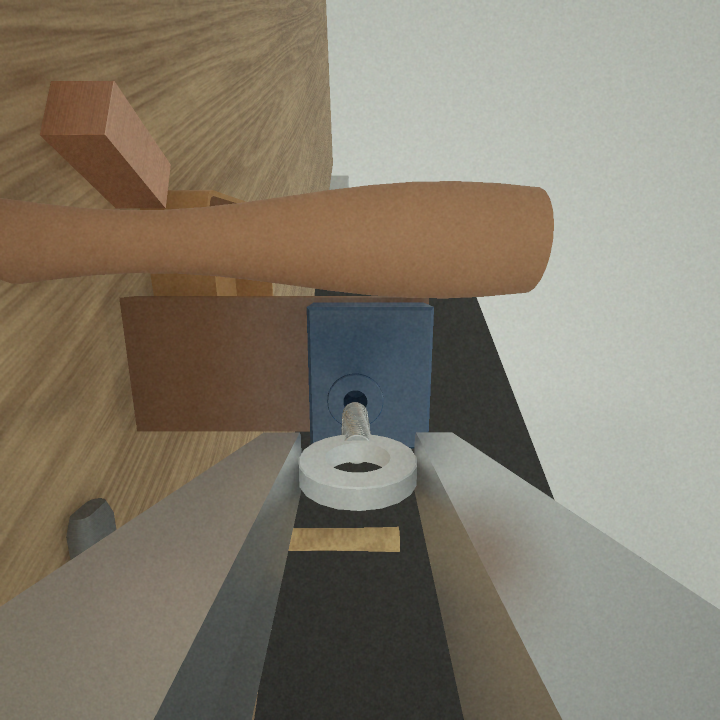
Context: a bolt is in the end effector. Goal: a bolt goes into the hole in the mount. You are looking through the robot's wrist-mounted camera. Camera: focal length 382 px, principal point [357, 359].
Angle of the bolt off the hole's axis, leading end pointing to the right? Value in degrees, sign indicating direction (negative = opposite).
-1.4
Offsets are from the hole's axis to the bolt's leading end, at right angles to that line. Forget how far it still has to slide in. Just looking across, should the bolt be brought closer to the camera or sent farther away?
farther away
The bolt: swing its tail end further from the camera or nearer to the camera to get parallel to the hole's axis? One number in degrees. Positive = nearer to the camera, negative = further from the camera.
-1.0
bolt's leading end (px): [355, 413]
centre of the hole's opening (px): [355, 401]
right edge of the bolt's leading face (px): [367, 413]
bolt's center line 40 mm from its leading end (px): [358, 478]
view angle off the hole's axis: 18.9°
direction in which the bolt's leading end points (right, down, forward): [-0.03, -0.20, 0.98]
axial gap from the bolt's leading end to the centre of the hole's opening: 19 mm
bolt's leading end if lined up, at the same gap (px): [354, 421]
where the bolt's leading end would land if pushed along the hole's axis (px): [355, 395]
